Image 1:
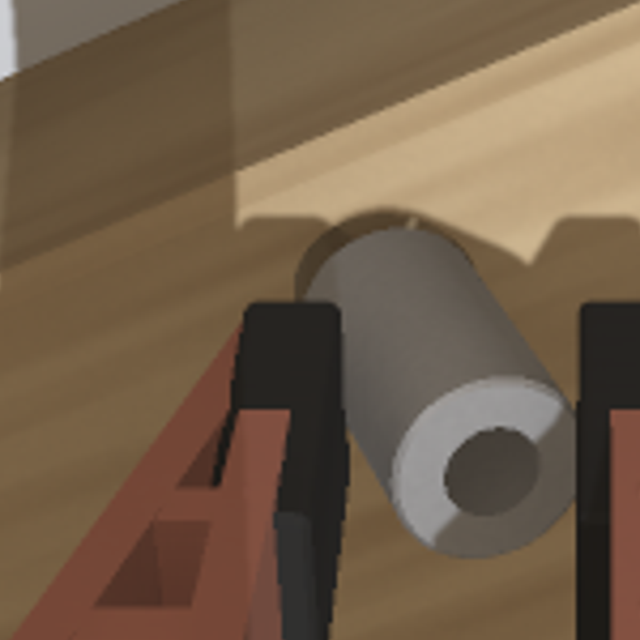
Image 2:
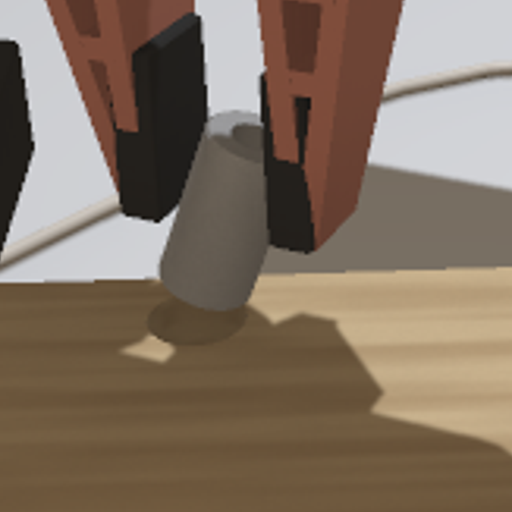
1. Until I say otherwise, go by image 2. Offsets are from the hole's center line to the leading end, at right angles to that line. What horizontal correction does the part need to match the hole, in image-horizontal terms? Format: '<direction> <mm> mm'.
left 1.5 mm

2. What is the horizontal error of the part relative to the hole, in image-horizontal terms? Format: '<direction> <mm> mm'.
right 1.5 mm

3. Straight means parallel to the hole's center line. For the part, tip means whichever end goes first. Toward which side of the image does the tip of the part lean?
Left

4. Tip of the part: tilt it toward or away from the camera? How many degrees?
Toward, 6°

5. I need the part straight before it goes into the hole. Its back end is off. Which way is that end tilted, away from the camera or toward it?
Toward the camera.

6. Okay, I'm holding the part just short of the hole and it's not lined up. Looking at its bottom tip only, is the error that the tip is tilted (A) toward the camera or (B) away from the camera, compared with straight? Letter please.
B

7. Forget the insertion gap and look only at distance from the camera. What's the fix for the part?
Move it toward the camera.

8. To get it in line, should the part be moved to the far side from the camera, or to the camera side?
To the camera side, 1.2 mm.
